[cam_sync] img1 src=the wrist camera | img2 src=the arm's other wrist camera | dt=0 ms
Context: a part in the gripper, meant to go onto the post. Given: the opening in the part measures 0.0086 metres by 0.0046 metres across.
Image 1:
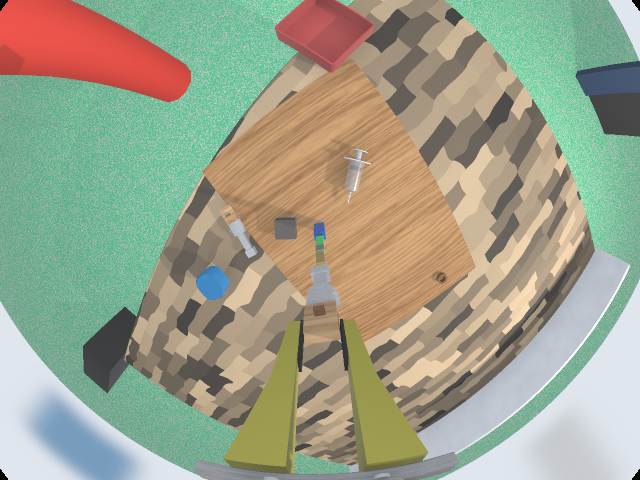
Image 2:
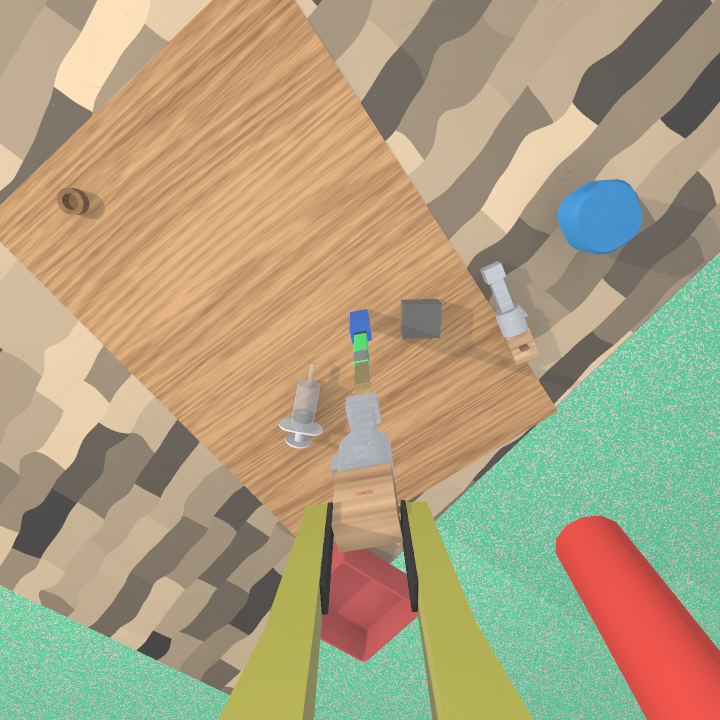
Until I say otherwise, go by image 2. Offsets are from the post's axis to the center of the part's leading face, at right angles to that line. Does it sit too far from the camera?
Yes.

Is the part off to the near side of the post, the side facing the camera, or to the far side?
far

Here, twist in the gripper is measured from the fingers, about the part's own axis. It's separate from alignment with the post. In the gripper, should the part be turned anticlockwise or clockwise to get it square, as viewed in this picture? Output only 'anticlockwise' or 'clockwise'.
clockwise
